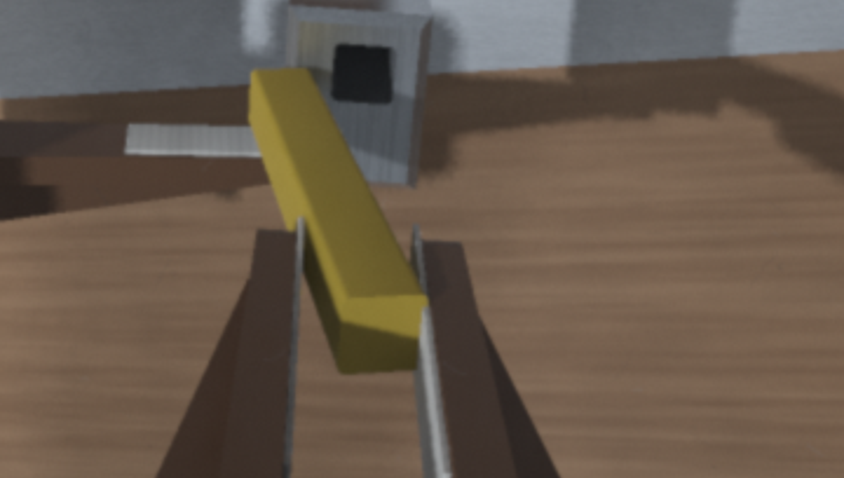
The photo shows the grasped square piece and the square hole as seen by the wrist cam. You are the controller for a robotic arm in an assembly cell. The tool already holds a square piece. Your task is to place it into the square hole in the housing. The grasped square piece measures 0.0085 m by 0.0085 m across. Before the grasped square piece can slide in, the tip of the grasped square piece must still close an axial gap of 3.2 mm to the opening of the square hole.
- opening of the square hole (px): [363, 74]
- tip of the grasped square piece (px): [279, 96]
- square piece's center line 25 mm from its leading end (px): [313, 176]
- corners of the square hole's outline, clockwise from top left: [334, 42], [397, 47], [392, 105], [330, 100]
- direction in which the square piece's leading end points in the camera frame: [-0.17, -0.29, 0.94]
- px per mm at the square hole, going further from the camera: 6.5
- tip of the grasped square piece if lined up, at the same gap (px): [363, 82]

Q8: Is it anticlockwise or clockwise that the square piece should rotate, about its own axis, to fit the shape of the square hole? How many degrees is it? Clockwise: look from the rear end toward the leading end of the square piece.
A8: 0 deg

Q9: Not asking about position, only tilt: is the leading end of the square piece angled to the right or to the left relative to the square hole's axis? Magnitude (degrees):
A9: 13 deg left

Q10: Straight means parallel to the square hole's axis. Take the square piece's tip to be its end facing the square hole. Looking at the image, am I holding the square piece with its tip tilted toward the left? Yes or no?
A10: Yes

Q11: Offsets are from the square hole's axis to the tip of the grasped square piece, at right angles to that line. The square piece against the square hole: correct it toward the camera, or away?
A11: toward the camera

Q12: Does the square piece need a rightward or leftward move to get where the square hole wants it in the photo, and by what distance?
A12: Rightward, 11.8 mm

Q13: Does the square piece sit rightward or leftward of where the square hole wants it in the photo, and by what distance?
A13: Leftward, 11.8 mm
